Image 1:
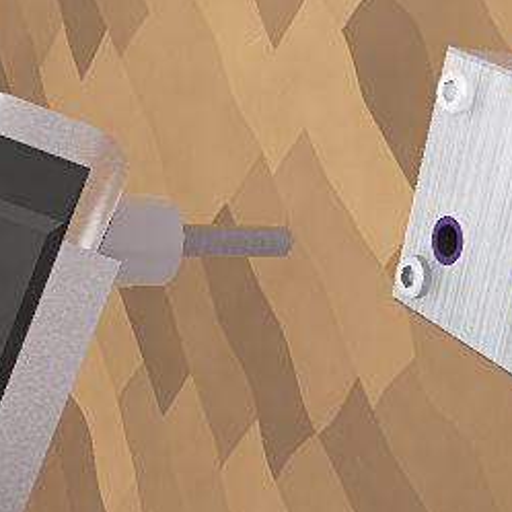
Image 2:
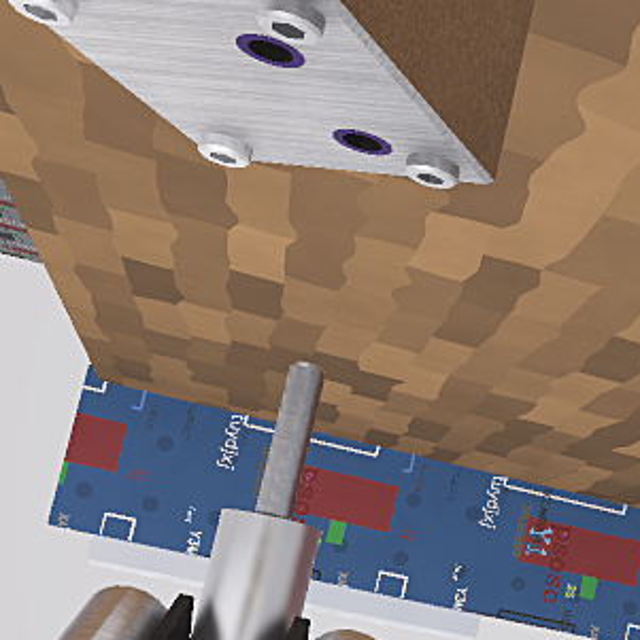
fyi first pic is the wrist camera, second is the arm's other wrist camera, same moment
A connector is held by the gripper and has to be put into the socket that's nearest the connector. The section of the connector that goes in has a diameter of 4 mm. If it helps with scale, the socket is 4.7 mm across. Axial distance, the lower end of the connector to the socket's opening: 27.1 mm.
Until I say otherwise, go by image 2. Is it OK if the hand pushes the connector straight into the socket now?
Yes. It's lined up and straight, so guide it straight in.
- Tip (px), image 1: (286, 241)
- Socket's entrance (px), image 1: (447, 240)
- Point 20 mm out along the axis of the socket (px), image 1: (331, 239)
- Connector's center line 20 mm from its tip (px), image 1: (146, 240)
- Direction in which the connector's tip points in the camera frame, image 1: [0.77, 0.09, 0.63]
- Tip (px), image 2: (309, 365)
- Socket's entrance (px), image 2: (362, 142)
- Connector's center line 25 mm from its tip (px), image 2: (257, 582)
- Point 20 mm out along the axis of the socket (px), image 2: (323, 306)
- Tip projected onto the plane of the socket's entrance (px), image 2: (362, 141)
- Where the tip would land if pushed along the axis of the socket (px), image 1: (448, 242)
